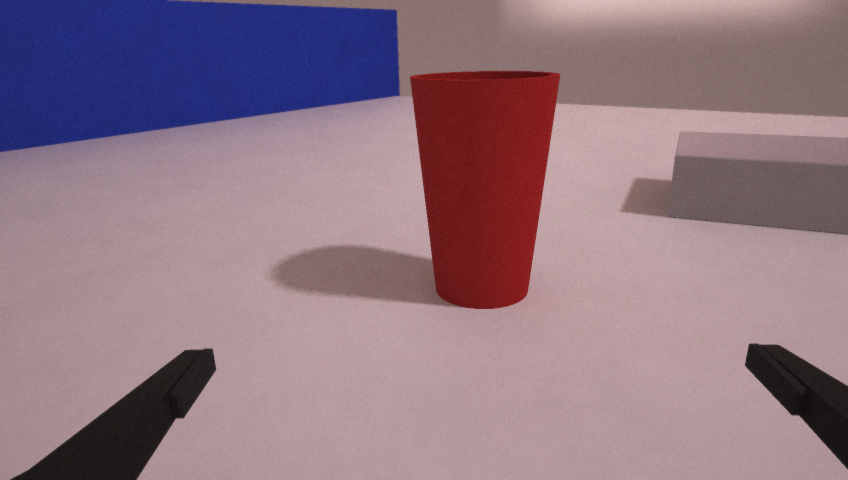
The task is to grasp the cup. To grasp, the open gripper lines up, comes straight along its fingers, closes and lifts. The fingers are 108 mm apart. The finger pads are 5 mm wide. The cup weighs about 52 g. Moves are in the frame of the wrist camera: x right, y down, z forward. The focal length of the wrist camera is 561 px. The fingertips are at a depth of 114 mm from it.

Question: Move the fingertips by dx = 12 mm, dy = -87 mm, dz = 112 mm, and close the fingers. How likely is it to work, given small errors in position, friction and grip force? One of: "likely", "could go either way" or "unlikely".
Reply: likely

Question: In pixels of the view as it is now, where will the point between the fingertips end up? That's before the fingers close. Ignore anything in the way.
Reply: (481, 83)

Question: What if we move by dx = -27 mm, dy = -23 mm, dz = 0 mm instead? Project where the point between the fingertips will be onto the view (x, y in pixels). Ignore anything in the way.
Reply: (346, 242)

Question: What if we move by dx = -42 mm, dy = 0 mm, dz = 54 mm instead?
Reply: (321, 318)

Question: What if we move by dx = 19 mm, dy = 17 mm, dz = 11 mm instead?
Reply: (556, 421)

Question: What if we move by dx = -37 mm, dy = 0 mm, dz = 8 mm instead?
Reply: (306, 348)

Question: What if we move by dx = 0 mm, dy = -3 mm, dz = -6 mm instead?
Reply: (479, 347)

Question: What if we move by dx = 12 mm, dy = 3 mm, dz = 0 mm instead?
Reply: (534, 371)

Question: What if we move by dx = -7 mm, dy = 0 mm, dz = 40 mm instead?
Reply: (438, 326)
